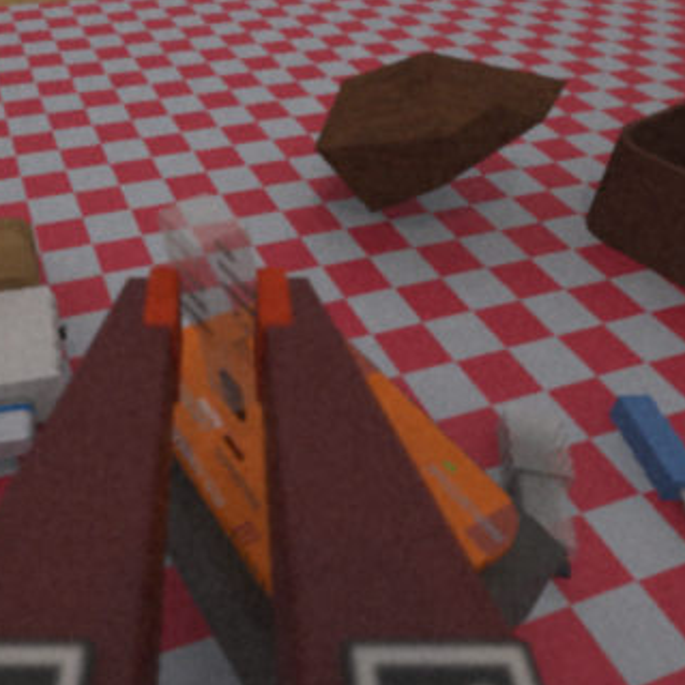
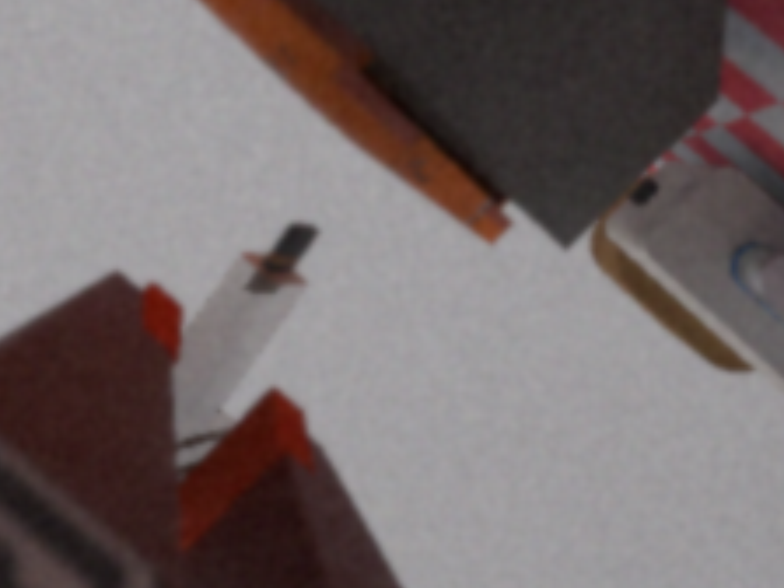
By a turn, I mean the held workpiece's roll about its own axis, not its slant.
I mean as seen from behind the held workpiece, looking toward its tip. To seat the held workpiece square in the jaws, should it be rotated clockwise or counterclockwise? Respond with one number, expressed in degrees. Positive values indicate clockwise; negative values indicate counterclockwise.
29
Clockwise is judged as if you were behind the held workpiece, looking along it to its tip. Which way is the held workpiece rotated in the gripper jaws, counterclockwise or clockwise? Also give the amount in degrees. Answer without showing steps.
29° counterclockwise
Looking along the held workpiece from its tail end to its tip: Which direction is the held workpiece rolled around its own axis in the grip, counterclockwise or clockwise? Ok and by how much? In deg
29° counterclockwise
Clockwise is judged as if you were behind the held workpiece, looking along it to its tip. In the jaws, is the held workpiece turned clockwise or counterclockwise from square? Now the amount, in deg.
29° counterclockwise
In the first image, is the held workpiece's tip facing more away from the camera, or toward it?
Away
